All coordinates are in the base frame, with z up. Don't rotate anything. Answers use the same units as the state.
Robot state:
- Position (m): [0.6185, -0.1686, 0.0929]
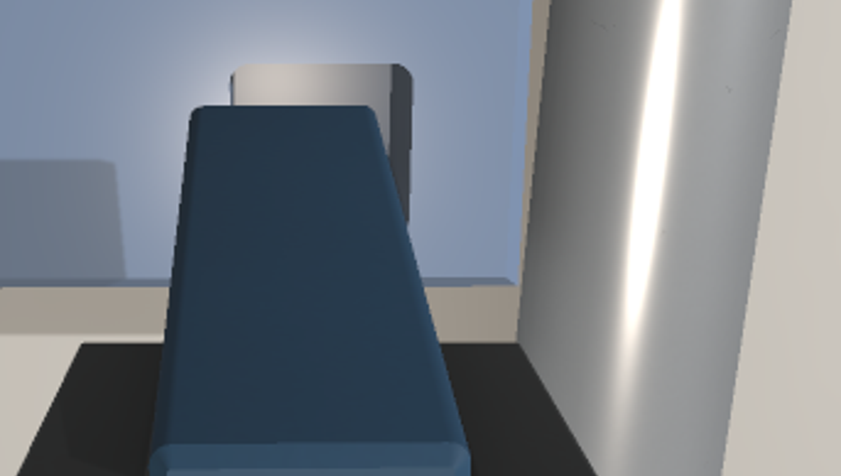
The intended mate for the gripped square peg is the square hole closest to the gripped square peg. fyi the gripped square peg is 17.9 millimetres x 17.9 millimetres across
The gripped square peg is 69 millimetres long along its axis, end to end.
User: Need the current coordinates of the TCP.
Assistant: [0.6185, -0.1686, 0.0929]

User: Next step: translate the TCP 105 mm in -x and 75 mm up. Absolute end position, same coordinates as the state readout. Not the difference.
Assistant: [0.5135, -0.1686, 0.1679]
